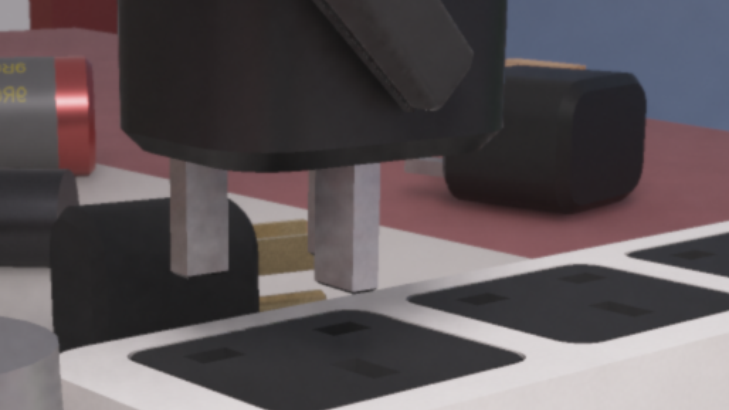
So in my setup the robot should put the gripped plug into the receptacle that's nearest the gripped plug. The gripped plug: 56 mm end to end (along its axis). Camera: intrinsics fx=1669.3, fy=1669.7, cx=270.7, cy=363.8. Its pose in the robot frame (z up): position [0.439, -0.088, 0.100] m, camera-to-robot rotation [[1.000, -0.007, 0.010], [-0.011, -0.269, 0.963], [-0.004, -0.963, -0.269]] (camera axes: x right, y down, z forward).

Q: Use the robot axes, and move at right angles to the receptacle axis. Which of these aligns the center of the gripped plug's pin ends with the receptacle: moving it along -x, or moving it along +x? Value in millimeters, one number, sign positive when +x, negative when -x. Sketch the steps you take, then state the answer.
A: Move right ≈ 2.0 mm, along [1.00, -0.04, 0.00]
Move farther from the camera ≈ -2.2 mm, along [0.04, 1.00, 0.00]
x: 2.0 × 1.0 + -2.2 × 0.04 = 1.9 mm
Answer: +1.9

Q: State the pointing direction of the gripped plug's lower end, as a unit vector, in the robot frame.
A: [-0.01, 0.00, -1.00]

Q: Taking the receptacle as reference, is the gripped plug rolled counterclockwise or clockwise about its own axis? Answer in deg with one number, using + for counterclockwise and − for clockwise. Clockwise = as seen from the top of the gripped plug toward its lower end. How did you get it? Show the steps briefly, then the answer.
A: Across its lower end, its midline runs from (219, 290) to (395, 264)
Matched to the receptacle, that would run from (223, 292) to (391, 262)
So it's rolled about 4° clockwise
Answer: -4

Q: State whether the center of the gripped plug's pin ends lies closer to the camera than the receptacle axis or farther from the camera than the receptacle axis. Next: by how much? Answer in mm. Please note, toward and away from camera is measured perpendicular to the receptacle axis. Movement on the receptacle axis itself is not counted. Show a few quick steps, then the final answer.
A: Lower end at (310, 277), receptacle at (326, 356)
Gap along the axis ≈ 10.0 mm
Pushed straight in, it lands at (310, 351)
Its miss has a component of 4.4 px farther from the camera
Scale that way ≈ 2.01 px/mm
Offset = 4.4 / 2.01 = 2.2 mm
Answer: farther, 2.2 mm

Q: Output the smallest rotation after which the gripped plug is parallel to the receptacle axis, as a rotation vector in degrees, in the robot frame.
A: [0, 0, 0]

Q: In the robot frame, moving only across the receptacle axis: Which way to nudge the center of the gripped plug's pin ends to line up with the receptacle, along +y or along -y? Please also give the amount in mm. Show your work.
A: Move right ≈ 2.0 mm, along [1.00, -0.04, 0.00]
Move farther from the camera ≈ -2.2 mm, along [0.04, 1.00, 0.00]
y: 2.0 × -0.04 + -2.2 × 1.0 = -2.3 mm
Answer: -y, 2.3 mm

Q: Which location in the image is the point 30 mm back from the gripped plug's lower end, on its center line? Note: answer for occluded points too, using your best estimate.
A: (312, 42)

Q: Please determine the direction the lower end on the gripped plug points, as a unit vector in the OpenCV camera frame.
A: [0.00, 0.96, 0.27]

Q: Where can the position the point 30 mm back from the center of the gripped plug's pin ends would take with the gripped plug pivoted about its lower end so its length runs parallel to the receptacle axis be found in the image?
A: (311, 42)
